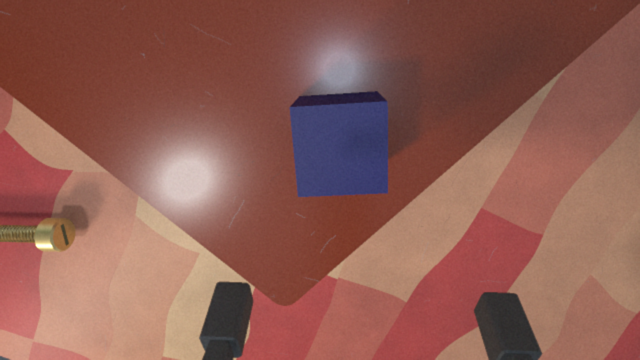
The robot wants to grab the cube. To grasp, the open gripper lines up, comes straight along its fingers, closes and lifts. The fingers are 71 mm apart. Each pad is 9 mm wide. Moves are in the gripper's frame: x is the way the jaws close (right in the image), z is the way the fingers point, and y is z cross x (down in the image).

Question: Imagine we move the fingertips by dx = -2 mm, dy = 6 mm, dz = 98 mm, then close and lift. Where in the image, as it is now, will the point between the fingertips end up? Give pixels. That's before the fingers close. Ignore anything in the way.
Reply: (350, 141)

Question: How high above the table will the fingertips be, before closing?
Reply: 32 mm

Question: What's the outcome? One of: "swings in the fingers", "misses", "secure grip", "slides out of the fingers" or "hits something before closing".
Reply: secure grip
